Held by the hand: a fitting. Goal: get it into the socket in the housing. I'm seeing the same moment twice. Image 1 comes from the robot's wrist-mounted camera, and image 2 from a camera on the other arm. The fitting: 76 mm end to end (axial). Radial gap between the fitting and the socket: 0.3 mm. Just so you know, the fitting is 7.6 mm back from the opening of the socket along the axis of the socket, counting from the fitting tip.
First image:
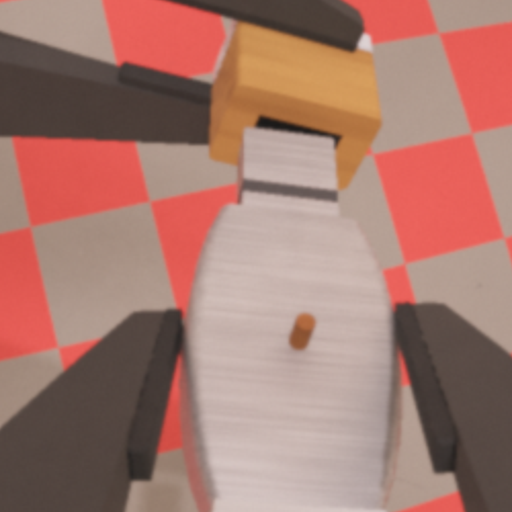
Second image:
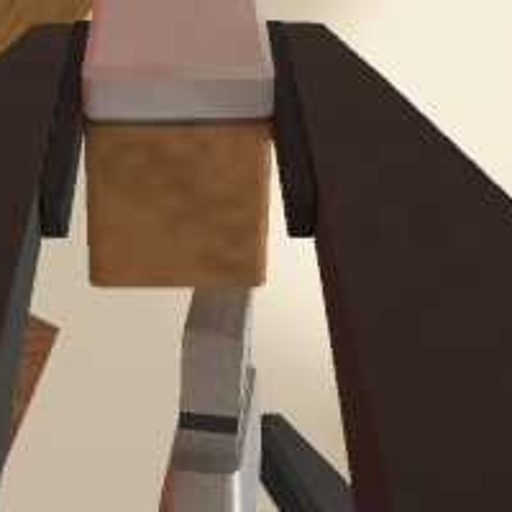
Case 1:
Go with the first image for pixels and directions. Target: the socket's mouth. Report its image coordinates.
[294, 139]
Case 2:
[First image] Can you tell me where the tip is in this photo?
[285, 146]
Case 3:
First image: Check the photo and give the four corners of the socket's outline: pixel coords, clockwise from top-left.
[259, 114], [343, 135], [328, 164], [246, 144]
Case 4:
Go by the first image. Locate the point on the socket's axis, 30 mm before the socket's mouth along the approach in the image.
[299, 280]
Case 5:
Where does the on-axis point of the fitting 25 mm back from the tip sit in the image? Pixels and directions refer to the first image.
[287, 271]
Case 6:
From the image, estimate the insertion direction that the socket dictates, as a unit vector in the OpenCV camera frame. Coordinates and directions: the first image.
[0.00, -0.71, 0.70]
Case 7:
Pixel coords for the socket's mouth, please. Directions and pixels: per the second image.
[177, 220]
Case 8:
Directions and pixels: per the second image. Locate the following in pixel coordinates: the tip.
[220, 295]
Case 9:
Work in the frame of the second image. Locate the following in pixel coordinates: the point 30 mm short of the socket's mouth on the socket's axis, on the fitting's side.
[176, 427]
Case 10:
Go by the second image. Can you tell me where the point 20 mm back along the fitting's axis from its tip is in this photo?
[213, 431]
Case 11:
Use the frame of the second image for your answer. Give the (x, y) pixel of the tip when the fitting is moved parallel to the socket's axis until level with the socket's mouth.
[222, 238]
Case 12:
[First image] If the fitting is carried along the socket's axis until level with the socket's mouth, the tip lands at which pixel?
[284, 114]
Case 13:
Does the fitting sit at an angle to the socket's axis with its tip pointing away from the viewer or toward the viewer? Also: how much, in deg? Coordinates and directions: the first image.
Toward, 1.0 degrees
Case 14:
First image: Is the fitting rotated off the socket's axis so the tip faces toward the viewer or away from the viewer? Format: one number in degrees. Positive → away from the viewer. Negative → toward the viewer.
-1.0
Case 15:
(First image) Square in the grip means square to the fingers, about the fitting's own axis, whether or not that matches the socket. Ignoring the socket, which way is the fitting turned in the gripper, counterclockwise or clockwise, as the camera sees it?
It's turned clockwise in the gripper.
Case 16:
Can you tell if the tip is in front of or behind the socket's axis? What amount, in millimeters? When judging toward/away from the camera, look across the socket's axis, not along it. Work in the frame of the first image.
In front, 6 mm
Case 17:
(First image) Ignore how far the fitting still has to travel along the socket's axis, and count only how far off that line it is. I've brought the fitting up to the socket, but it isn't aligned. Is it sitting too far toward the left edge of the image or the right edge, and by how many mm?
The left edge, 2 mm
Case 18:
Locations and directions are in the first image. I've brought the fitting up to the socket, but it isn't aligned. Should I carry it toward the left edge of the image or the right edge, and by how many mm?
The right edge, 2 mm
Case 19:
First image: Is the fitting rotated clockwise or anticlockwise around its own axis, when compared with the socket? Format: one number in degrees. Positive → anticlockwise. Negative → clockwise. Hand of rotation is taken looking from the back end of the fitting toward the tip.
+8.1
